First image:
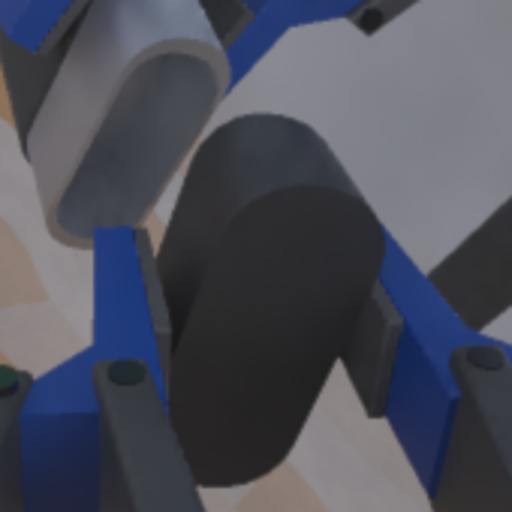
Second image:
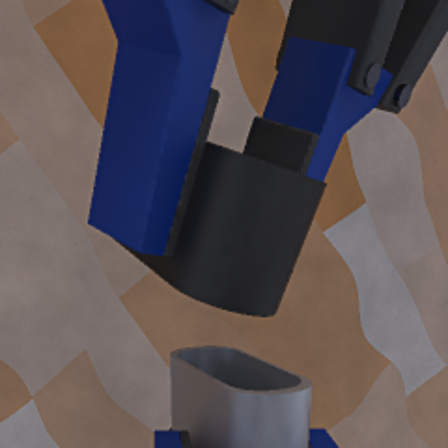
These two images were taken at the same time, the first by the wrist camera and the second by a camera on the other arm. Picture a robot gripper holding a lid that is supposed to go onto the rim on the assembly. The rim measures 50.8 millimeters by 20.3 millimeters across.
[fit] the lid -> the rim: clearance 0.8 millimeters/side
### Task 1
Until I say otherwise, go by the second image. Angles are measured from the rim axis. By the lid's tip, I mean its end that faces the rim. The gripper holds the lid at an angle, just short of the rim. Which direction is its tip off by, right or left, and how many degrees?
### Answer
Left, 18 degrees
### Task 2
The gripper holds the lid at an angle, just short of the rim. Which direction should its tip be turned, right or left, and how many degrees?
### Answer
Right, 18 degrees
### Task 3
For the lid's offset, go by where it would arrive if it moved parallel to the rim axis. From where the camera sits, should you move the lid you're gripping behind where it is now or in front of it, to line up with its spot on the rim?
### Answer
Behind
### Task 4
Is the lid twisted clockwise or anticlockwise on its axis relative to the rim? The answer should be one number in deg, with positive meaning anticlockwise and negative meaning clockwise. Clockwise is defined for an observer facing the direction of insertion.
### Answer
6
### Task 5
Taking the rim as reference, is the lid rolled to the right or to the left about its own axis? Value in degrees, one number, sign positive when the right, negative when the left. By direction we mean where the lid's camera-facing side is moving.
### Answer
6
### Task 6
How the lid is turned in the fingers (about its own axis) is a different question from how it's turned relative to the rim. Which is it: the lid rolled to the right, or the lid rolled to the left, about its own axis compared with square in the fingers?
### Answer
Left
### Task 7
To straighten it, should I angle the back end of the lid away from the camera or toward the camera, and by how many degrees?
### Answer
Away from the camera, 6 degrees
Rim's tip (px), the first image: (134, 153)
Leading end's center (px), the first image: (226, 260)
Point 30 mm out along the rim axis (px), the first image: (178, 276)
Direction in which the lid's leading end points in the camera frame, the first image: [-0.10, -0.49, 0.86]
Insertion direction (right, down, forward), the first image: [-0.23, -0.72, 0.66]
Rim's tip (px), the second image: (233, 366)
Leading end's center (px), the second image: (186, 269)
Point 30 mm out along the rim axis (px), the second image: (236, 238)
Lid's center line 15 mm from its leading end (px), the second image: (207, 201)
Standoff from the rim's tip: 24 mm
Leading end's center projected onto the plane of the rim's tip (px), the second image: (187, 371)
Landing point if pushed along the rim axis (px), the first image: (189, 169)
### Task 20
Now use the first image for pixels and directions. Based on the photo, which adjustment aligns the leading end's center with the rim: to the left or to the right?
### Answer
Left
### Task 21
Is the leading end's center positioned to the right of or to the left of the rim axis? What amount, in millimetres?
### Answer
8 mm right
